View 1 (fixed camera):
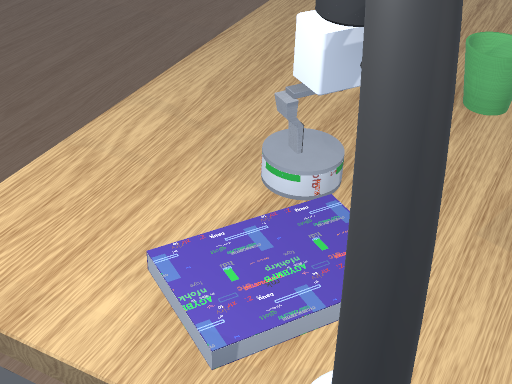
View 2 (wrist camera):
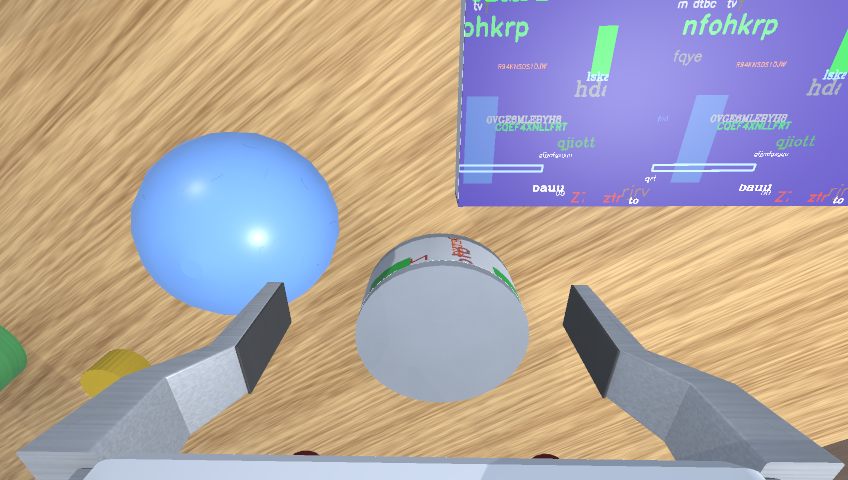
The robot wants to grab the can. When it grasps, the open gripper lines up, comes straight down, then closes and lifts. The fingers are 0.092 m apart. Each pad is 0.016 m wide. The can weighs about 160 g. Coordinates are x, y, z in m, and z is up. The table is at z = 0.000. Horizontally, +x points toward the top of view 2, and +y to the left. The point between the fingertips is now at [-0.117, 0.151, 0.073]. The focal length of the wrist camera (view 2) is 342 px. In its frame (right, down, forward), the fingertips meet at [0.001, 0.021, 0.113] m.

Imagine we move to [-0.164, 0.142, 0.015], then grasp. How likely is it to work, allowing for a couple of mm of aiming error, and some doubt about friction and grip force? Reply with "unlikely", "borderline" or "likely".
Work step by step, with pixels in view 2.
Open fingertips: [358, 313] and [527, 314]
Their height above the table: 0.015 m
Way in: clear.
The fingers overlap it by 0.020 m from their tips.
Width at the pads: 0.084 m
Once gripped, the pads press on it head-on.
Weight: about 160 g
Center of mass: [440, 318], 0.001 m horizontally from the middle of where it's gripped
The pads can hold that.
Answer: likely

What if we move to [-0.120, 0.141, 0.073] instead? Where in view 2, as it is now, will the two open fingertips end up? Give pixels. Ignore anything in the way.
[317, 310] and [592, 313]

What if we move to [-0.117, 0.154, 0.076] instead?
[274, 308] and [560, 311]
